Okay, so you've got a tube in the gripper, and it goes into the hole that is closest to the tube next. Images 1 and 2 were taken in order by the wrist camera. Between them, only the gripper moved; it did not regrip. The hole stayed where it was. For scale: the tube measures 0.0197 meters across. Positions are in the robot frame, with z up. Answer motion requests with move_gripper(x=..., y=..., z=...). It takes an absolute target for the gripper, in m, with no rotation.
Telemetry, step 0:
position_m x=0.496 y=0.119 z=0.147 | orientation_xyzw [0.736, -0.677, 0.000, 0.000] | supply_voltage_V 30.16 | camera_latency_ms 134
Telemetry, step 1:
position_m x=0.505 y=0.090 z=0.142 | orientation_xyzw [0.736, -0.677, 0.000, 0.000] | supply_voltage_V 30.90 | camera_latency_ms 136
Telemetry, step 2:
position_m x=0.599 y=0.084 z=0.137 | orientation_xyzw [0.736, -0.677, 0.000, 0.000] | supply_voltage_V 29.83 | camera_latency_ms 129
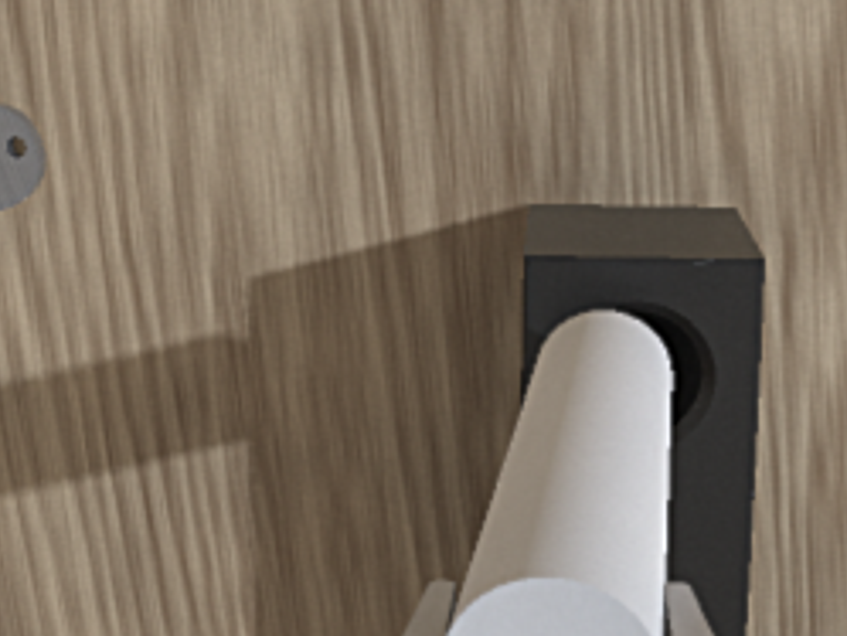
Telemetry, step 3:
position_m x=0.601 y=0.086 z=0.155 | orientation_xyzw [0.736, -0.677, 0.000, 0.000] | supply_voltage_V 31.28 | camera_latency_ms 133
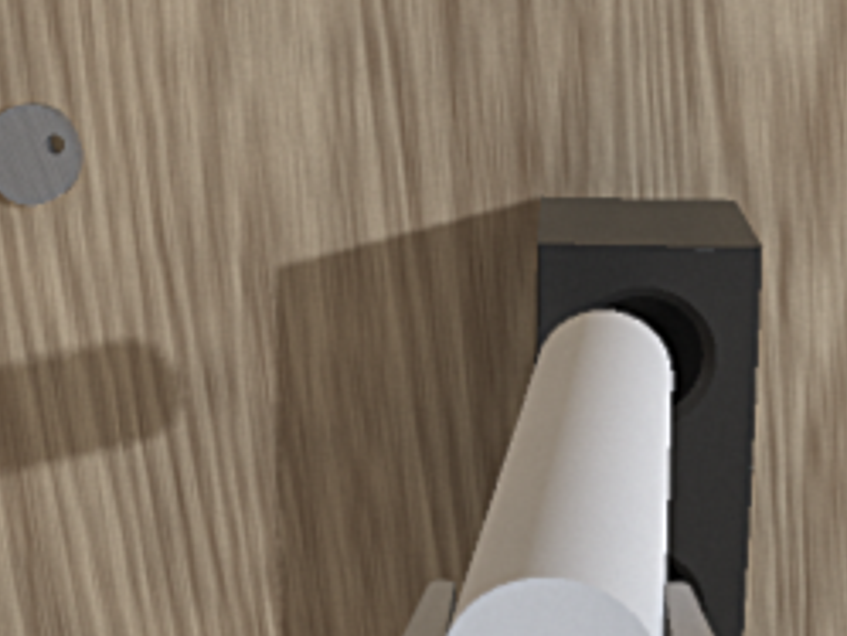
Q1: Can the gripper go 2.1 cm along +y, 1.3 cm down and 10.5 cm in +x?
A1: move_gripper(x=0.706, y=0.107, z=0.142)
